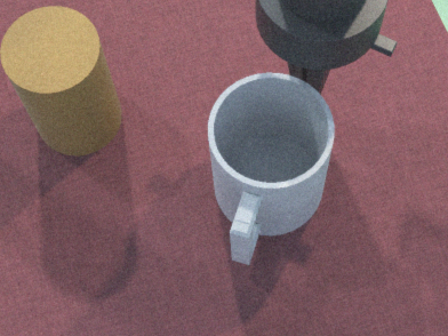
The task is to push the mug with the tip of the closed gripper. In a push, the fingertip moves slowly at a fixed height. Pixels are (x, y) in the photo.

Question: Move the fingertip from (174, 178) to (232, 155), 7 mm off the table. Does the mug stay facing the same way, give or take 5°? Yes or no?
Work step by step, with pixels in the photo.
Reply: In the photo, it goes mostly right.
The center of mass is at (267, 170). Projected to the push's height, it's at (266, 188).
The push's line passes above the center of mass.
Pushing right, above the center of mass, turns it clockwise.
Answer: No
